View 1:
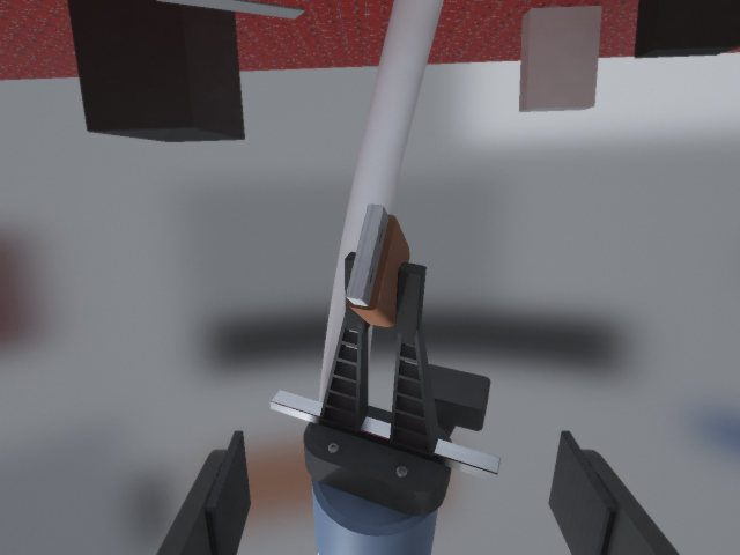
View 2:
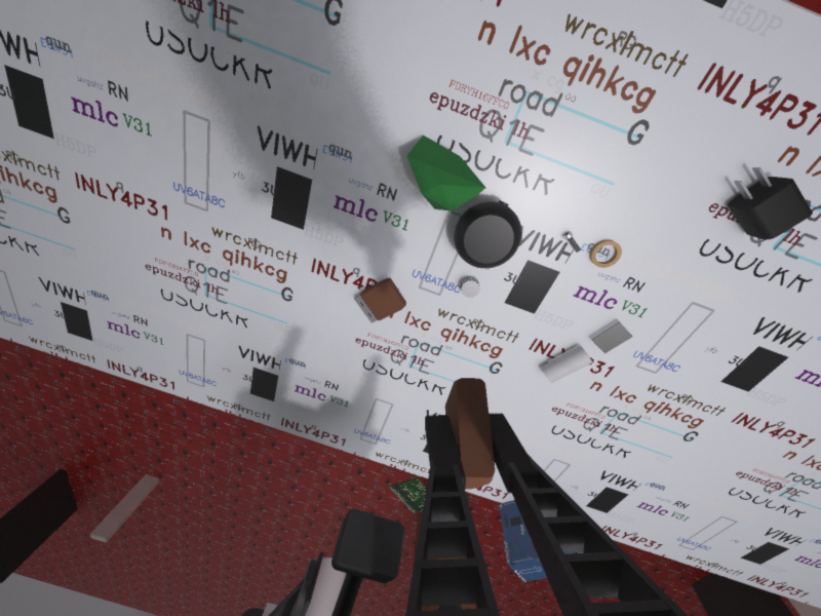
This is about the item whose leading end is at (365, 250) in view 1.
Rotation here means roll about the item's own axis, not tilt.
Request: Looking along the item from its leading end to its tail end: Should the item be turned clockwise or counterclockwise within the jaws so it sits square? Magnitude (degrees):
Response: clockwise, 3°
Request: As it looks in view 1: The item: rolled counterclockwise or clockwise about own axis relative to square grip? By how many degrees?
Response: counterclockwise, 3°
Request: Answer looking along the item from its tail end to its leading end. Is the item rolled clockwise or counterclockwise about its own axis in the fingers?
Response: clockwise
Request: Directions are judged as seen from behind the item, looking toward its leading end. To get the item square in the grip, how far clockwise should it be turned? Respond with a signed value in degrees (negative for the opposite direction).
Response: -3
